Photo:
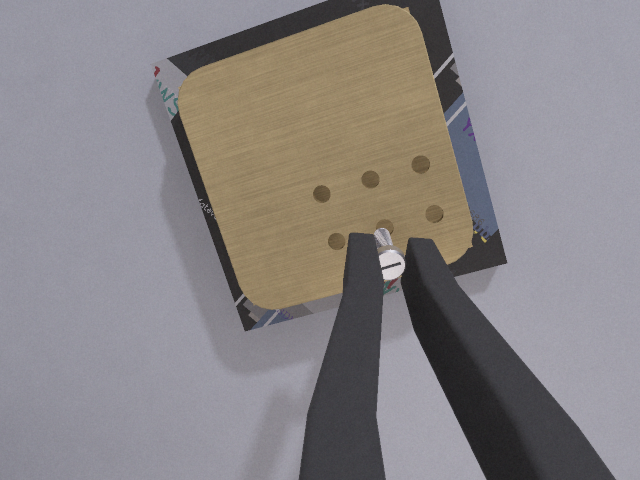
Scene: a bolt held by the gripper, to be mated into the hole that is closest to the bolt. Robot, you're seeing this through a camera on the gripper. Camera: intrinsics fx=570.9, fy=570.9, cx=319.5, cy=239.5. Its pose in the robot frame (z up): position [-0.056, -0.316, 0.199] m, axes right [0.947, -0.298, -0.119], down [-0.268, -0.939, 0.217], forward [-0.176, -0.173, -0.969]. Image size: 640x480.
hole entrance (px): (384, 227)
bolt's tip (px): (381, 234)
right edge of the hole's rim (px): (393, 228)
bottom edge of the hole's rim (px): (384, 236)
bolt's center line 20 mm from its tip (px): (388, 260)
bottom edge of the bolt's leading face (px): (381, 241)
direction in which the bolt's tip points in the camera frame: [-0.01, -0.44, 0.90]
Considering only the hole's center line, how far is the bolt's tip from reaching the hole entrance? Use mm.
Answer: Can't tell exactly from nearly end-on: roughly 0 to 10 mm. A look from the side would settle it.
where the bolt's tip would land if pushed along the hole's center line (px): (381, 231)
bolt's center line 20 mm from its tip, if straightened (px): (380, 247)
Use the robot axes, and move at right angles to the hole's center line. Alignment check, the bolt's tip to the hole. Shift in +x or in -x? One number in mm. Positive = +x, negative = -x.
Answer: 1.5
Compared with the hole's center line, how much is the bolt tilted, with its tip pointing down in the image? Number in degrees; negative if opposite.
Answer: -14
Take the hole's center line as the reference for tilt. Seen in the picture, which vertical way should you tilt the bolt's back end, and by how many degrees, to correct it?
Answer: Up, 14°
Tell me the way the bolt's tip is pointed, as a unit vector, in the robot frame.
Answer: [-0.05, 0.26, -0.96]
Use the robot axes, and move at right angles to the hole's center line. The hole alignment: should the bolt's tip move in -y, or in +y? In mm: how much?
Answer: +y, 1.0 mm
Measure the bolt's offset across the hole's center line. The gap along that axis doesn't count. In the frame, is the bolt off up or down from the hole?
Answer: down
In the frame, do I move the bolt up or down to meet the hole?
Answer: up
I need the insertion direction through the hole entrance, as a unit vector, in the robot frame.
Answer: [0.00, 0.00, -1.00]
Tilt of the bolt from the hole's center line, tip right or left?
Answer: left
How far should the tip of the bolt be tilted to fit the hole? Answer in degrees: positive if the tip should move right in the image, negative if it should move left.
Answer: +7°
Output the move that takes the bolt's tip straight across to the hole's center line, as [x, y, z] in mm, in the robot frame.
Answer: [1.5, 1.0, 0.0]
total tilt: 15 deg
